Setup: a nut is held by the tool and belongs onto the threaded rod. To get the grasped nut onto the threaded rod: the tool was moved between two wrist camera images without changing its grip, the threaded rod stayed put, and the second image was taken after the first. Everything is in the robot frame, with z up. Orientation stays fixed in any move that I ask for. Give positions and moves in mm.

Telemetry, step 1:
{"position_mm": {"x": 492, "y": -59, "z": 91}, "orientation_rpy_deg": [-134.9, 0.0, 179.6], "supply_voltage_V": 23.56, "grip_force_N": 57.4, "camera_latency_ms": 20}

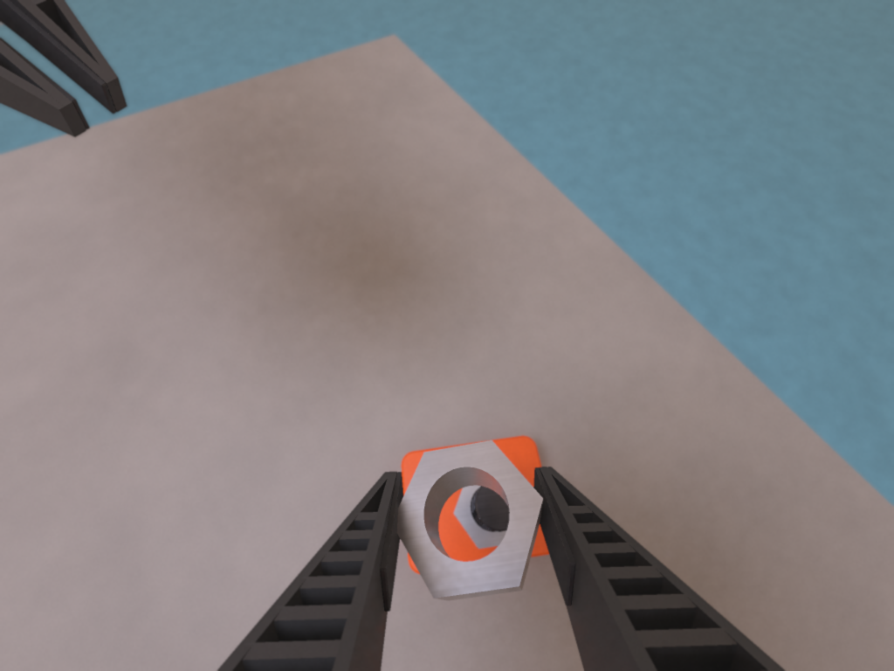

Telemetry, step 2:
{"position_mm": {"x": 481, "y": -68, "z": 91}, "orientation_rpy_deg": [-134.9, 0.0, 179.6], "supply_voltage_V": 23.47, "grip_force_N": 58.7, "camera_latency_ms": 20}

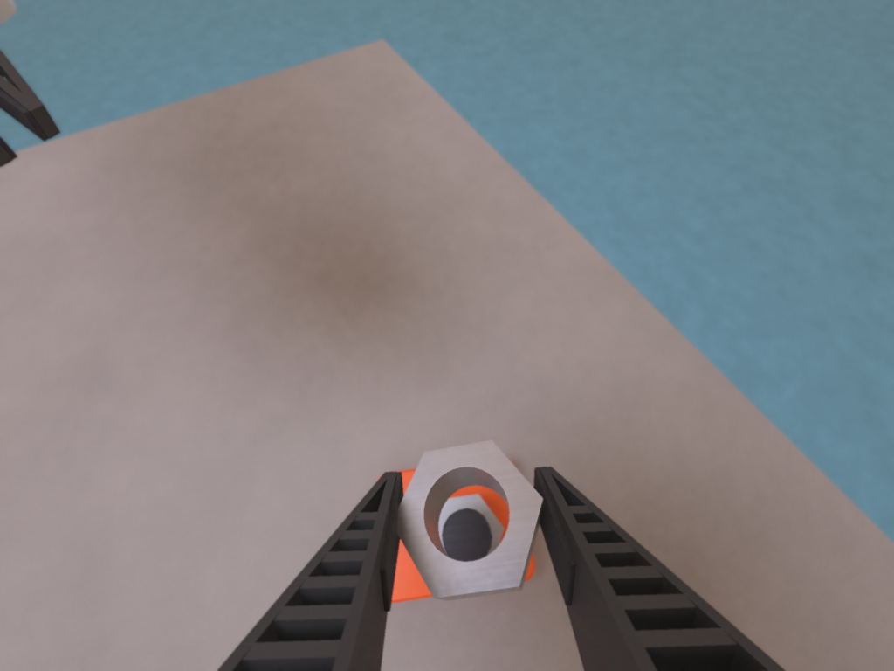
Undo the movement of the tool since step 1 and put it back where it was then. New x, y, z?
{"x": 492, "y": -59, "z": 91}
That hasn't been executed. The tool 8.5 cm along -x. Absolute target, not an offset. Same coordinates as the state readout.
{"x": 396, "y": -68, "z": 91}
